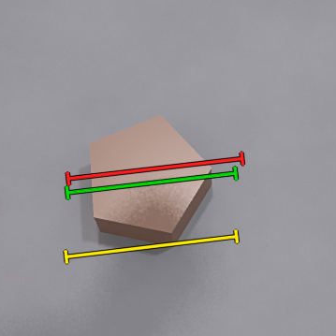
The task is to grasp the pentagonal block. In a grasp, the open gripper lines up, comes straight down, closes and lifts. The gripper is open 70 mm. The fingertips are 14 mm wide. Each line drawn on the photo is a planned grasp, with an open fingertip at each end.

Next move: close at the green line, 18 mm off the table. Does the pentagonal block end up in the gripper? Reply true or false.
true
